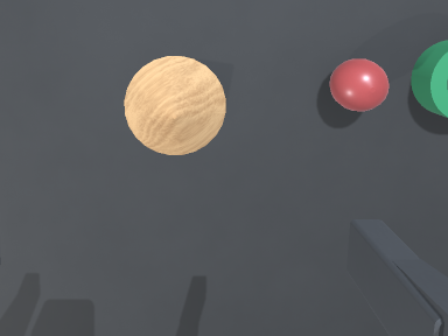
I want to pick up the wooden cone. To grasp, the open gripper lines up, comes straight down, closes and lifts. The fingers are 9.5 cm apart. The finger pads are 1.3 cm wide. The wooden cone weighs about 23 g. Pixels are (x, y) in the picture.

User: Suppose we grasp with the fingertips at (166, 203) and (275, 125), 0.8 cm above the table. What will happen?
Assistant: The fingers miss it, and close on air.
